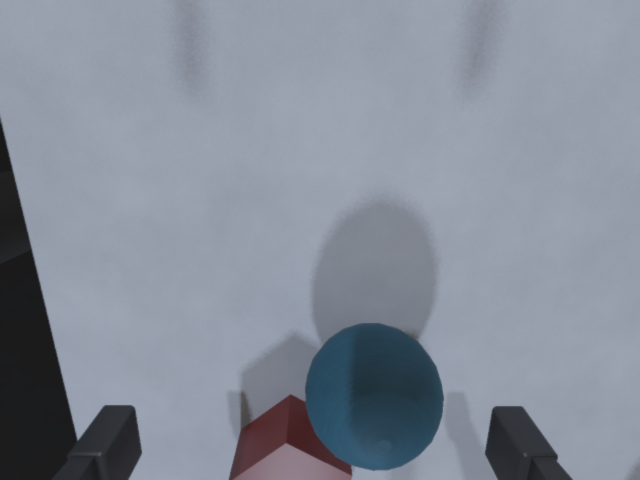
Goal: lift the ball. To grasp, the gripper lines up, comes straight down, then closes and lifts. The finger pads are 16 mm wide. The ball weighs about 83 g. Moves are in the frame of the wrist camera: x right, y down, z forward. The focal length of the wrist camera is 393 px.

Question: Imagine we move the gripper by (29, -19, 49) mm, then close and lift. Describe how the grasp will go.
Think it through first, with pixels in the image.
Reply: Open fingertips: (258, 329) and (505, 330)
Their height above the table: 39 mm
Way in: clear.
The fingers overlap it by 5 mm from their tips.
They only catch its edge, so the first finger pushes it aside.
Answer: A finger catches its edge, and pushes it aside.

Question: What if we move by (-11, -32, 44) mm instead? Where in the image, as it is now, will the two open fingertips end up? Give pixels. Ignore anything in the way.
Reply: (162, 302) and (417, 303)

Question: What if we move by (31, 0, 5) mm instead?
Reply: (244, 422) and (577, 423)

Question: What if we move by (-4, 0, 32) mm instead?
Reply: (167, 389) and (441, 390)

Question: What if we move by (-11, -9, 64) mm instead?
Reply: (178, 343) and (405, 344)
